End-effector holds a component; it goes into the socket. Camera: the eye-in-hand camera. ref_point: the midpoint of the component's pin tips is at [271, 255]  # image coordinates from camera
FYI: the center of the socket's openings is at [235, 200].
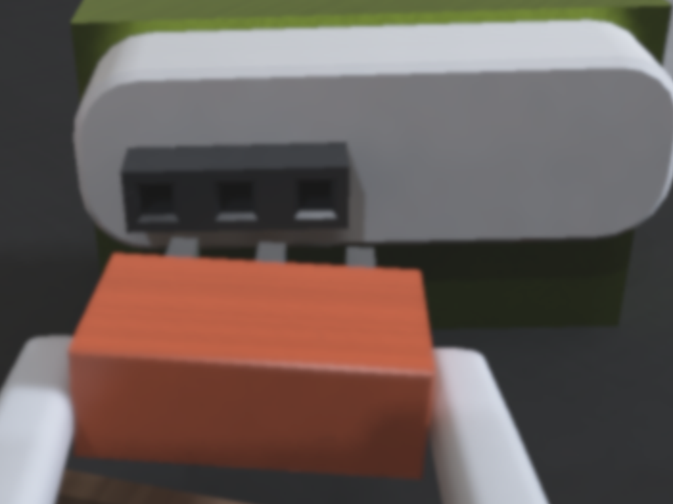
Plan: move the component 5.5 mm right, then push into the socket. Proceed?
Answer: Not yet. That move goes the wrong way. Swing the component's back end 3° right and 4° to the far side, pivoting on its tip. Turn it 3° counterclockwise, as seen from its back end. Shift the component 5.5 mm left. Then slide it straight in.
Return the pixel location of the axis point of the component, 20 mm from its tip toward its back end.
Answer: [262, 319]
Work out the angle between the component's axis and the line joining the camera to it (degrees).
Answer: 23°
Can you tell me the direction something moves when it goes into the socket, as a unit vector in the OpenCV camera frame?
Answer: [0.03, -0.53, 0.85]
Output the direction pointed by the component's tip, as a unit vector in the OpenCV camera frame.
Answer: [0.08, -0.47, 0.88]
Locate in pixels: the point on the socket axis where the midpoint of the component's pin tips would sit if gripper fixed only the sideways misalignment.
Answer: [231, 252]
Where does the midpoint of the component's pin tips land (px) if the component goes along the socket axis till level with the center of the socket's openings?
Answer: [272, 203]
